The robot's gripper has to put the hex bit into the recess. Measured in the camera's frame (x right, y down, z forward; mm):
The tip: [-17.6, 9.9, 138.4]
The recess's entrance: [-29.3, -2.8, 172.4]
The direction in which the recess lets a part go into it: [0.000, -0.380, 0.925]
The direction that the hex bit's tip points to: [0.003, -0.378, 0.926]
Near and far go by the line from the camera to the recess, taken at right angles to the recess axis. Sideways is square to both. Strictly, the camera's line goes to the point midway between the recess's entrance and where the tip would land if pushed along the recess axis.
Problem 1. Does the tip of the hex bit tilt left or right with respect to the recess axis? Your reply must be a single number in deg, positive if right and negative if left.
0
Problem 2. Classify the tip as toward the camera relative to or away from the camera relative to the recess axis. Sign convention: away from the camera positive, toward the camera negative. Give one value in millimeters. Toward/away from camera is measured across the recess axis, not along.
-5
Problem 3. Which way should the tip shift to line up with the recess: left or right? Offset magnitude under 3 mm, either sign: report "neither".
left
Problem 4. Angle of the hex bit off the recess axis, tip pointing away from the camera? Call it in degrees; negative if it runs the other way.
0
